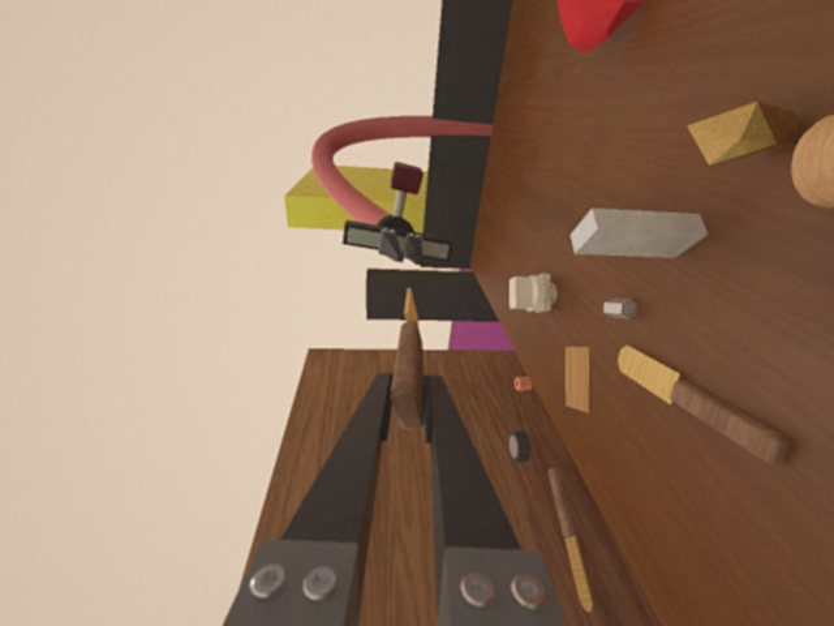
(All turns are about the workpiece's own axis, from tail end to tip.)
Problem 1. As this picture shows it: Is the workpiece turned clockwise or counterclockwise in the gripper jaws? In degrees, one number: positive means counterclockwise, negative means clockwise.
+16.3
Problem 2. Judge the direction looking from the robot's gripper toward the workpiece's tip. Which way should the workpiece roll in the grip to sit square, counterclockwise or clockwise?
Clockwise
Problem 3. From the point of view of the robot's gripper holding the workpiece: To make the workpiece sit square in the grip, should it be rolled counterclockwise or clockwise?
Clockwise
